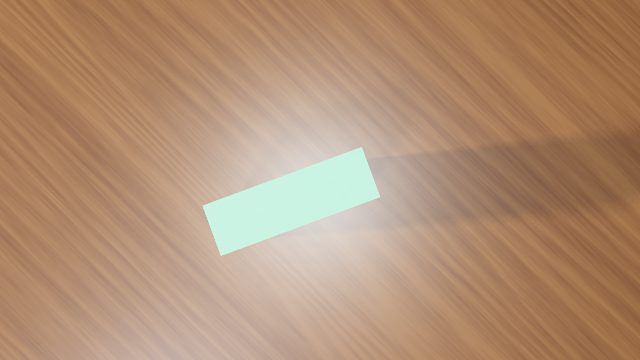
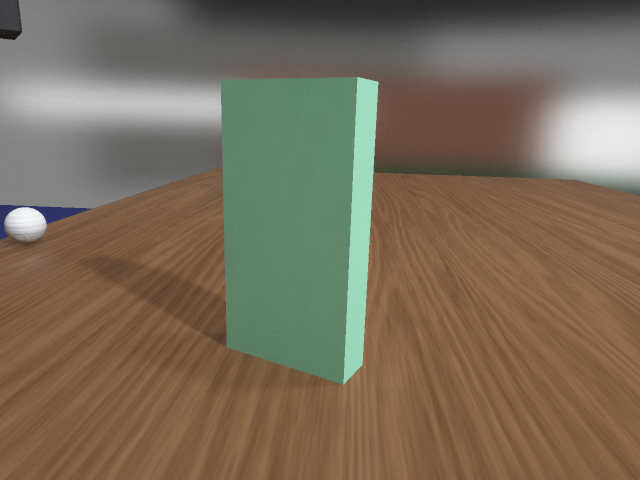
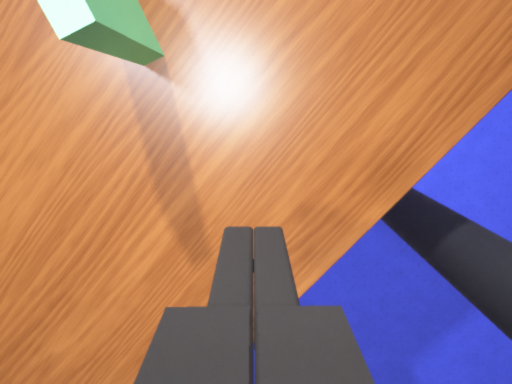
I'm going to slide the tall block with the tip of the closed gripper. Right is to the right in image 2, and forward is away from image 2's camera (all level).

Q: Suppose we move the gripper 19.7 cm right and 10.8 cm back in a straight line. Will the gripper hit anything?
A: No
